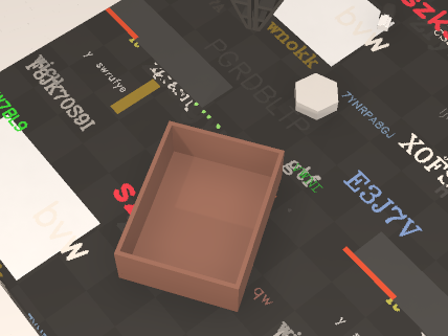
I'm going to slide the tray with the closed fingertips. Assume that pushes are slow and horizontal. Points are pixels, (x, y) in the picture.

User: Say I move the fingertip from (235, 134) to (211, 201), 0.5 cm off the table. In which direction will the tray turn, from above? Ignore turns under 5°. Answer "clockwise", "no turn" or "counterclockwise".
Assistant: no turn
